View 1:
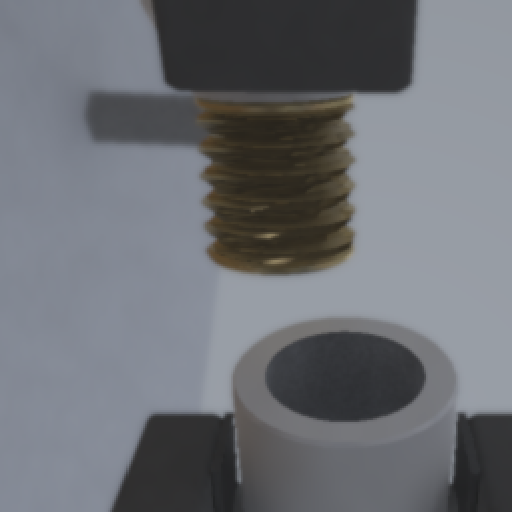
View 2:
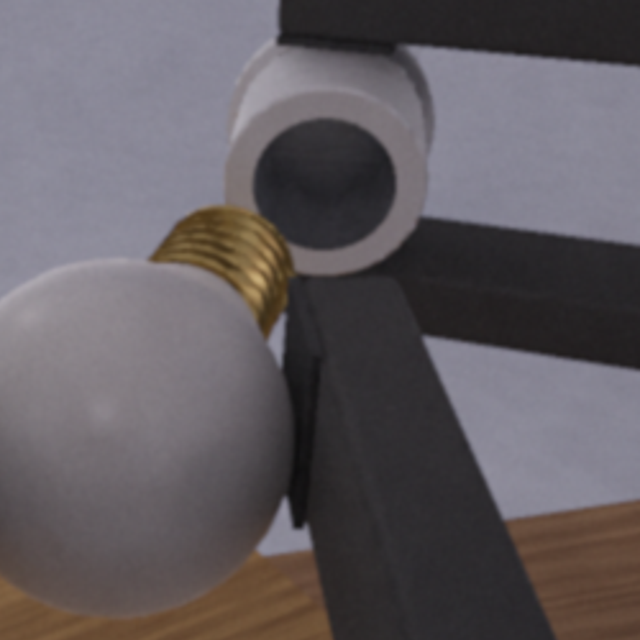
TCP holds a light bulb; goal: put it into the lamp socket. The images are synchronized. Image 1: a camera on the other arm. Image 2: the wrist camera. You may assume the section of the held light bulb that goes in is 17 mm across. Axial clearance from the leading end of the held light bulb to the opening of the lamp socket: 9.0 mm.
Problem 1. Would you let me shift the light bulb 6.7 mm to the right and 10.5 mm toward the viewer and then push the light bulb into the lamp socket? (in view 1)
No. Tilt the light bulb's tail end 11° toward the viewer, pivoting on its leading end. Then make that move, and slide it straight in.
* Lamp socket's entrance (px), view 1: (345, 373)
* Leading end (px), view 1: (281, 255)
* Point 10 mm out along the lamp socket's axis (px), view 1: (345, 292)
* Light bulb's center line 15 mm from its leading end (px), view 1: (275, 111)
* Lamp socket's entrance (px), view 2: (323, 186)
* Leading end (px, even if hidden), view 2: (230, 265)
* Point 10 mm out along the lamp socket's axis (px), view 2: (320, 221)
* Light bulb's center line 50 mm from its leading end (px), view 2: (63, 515)
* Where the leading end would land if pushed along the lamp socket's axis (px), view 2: (237, 233)
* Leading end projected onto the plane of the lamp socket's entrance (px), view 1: (285, 324)
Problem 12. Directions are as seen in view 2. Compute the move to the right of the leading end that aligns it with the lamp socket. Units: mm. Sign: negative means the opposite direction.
+9.6
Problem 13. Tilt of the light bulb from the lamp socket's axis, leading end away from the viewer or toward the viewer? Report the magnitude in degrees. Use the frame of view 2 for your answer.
Toward, 1°
